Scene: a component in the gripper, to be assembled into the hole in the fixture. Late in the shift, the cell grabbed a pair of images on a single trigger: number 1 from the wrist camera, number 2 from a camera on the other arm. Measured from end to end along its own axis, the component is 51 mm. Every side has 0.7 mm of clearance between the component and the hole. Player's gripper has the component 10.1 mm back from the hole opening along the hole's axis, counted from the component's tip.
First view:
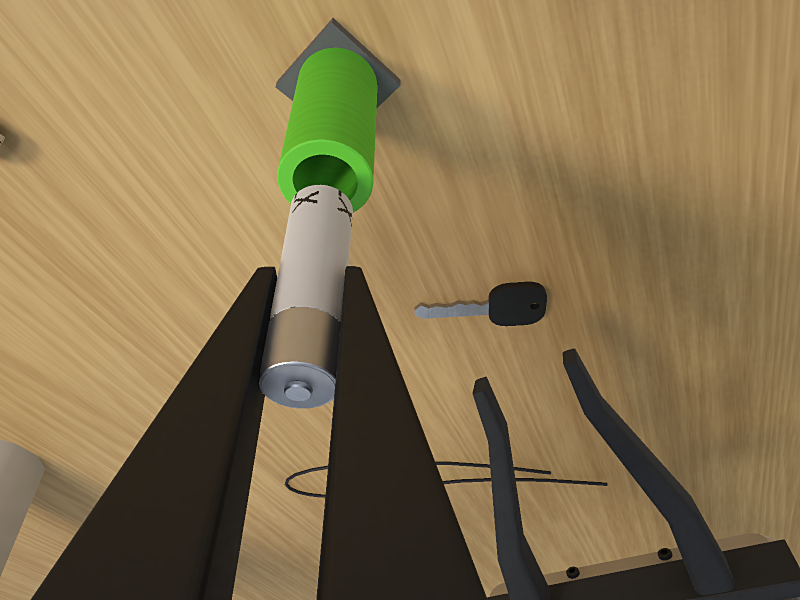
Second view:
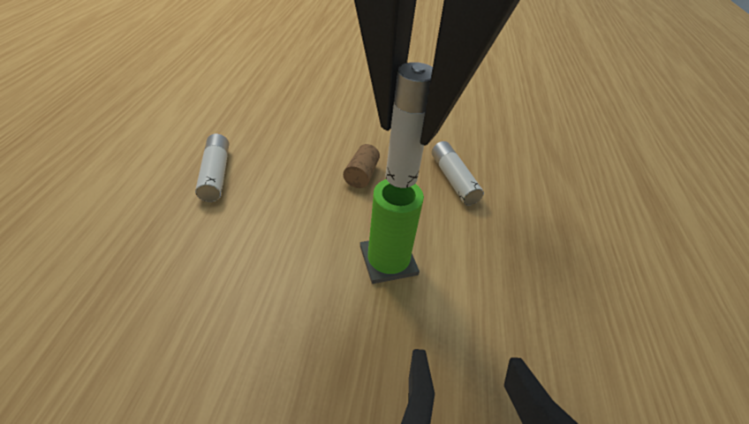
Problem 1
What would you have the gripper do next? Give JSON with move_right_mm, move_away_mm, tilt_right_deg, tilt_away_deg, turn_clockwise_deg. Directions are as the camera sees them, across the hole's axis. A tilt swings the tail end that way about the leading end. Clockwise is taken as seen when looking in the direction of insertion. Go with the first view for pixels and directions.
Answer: {"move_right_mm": -0.1, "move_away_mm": 0.0, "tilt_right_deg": 0, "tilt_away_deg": 0, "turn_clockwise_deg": 0}
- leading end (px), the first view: (322, 208)
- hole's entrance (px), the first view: (325, 182)
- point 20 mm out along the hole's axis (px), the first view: (318, 236)
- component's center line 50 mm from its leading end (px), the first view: (298, 387)
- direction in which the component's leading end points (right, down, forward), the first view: [0.00, -0.73, 0.68]
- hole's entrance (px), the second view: (398, 193)
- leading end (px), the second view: (401, 177)
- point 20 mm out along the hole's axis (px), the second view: (404, 159)
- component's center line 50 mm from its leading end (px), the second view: (418, 70)
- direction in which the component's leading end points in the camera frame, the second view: [-0.07, 0.69, 0.72]
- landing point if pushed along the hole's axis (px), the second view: (398, 194)
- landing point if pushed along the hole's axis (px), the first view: (325, 182)
